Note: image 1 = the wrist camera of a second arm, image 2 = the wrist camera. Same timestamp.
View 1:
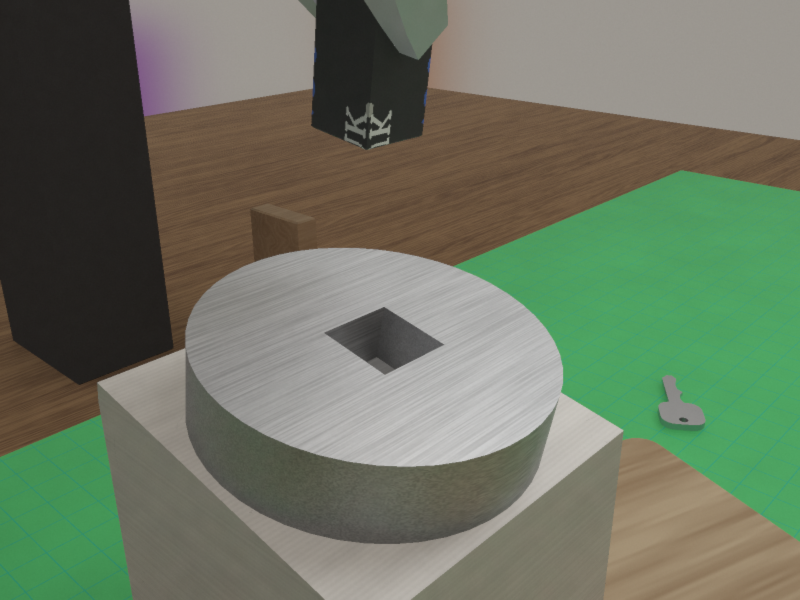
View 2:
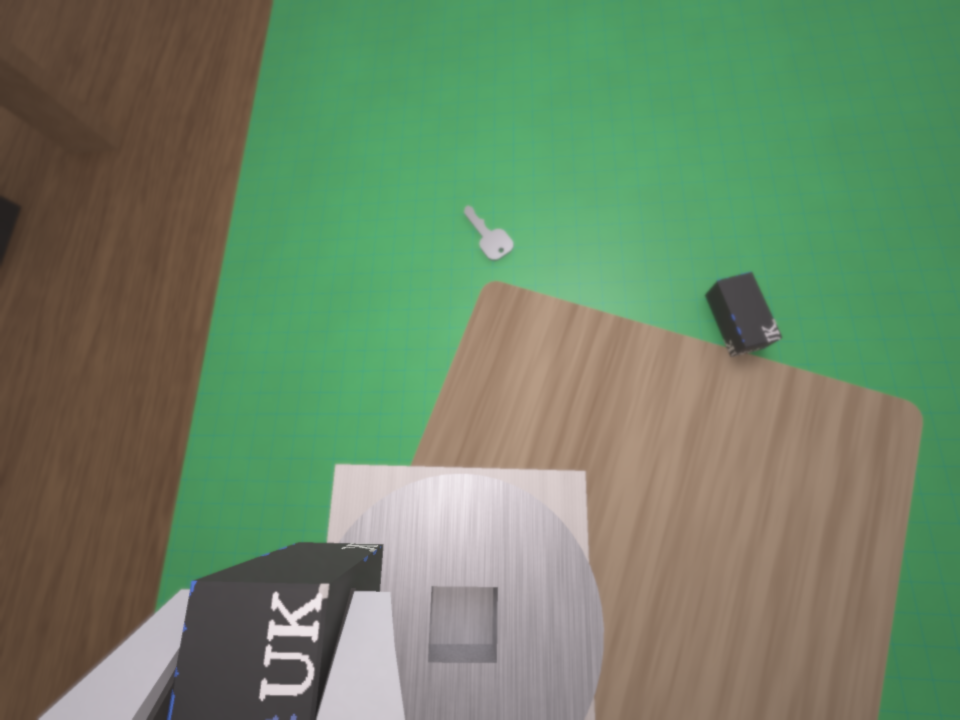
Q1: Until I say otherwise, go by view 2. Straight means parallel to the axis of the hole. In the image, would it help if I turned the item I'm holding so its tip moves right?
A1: No
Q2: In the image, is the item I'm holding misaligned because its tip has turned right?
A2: Yes
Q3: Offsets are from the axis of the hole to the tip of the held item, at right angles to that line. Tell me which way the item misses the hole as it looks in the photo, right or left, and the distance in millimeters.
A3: Left, 30.4 millimeters
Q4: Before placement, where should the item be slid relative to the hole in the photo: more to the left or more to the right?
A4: It should be slid more to the right.
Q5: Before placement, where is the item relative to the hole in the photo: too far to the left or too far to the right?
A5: It's too far to the left.
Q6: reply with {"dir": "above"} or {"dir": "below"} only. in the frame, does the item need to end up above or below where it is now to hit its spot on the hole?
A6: {"dir": "below"}
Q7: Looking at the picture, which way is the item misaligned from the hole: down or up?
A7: Up
